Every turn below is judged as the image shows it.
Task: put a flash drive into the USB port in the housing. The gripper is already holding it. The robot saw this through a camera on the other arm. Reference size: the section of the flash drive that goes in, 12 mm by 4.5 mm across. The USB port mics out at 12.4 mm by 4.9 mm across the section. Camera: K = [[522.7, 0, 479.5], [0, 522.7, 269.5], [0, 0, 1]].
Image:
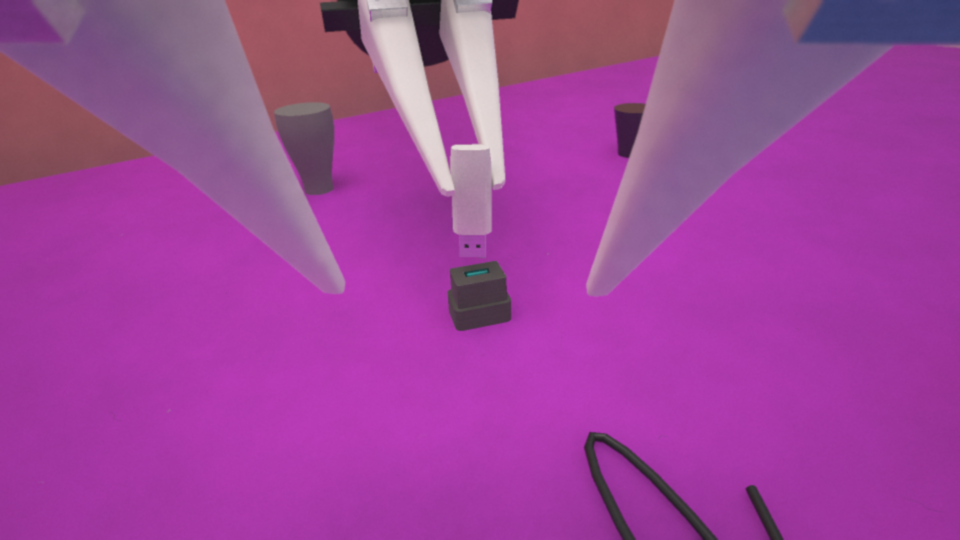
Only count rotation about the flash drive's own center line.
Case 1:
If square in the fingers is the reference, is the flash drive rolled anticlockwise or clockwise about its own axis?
Clockwise
